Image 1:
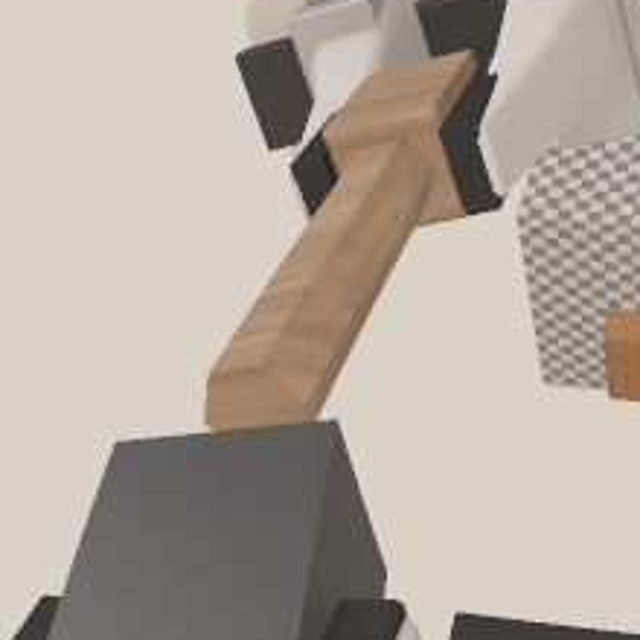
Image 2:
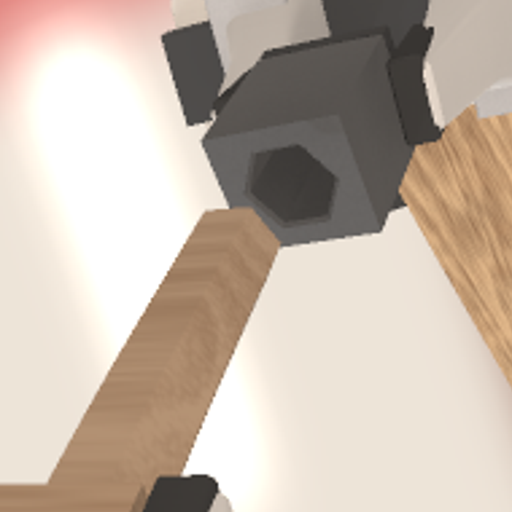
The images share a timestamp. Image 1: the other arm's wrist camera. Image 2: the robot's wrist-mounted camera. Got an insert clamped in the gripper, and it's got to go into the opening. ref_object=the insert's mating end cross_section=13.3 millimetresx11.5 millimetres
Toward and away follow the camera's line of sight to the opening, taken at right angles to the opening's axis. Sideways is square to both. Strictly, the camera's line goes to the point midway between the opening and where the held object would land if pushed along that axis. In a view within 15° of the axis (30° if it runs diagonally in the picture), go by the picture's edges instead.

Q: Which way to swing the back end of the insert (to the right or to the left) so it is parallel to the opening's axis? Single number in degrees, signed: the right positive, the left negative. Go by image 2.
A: 0
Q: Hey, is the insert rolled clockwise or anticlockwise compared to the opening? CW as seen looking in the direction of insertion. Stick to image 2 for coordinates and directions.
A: clockwise
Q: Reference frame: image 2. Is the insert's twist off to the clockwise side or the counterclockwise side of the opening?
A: clockwise
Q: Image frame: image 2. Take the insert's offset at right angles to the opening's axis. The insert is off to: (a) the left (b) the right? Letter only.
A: a
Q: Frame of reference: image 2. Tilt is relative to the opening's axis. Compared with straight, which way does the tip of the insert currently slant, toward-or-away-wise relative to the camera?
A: Away from the camera
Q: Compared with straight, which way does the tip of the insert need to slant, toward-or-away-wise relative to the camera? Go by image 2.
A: Toward the camera
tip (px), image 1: (254, 413)
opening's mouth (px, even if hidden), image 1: (253, 509)
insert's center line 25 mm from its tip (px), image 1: (320, 299)
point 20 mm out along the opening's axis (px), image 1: (285, 380)
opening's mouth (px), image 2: (290, 186)
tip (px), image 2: (235, 246)
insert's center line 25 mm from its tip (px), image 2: (185, 343)
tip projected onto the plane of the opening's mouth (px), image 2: (269, 184)
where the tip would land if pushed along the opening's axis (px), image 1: (226, 518)
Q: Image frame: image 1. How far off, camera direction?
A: 2.3 mm too far from the camera.
